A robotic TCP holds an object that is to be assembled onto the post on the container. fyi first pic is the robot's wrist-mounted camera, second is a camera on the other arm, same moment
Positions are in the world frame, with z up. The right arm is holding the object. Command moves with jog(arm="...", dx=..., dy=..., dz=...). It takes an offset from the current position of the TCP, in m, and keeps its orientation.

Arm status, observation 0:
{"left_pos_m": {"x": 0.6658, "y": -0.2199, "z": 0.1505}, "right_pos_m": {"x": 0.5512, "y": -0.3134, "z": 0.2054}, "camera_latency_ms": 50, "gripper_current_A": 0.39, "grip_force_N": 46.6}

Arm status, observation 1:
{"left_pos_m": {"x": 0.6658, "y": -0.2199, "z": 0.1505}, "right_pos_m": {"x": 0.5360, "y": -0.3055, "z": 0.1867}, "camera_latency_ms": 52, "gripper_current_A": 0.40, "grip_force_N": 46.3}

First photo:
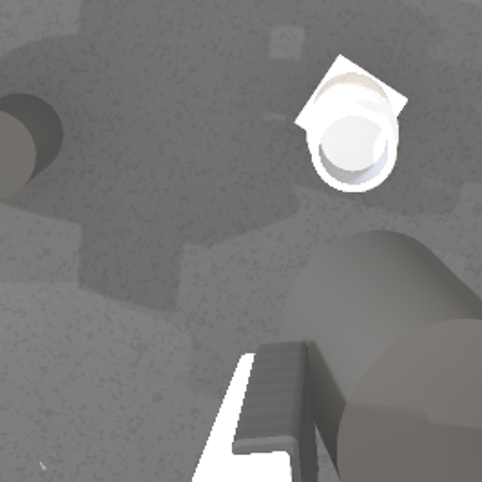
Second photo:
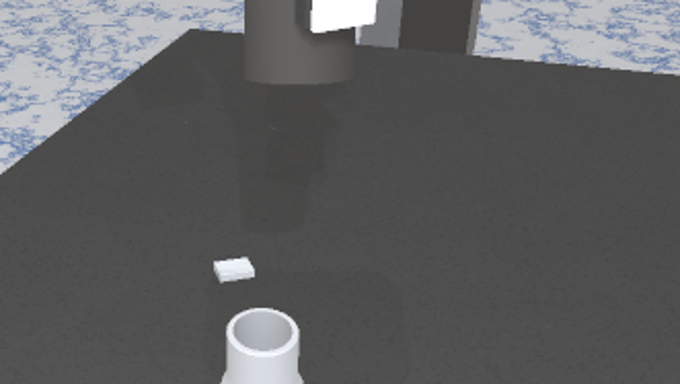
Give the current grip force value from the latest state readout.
46.3 N
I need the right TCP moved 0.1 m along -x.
jog(arm="right", dx=-0.1000, dy=0.0000, dz=0.0000)
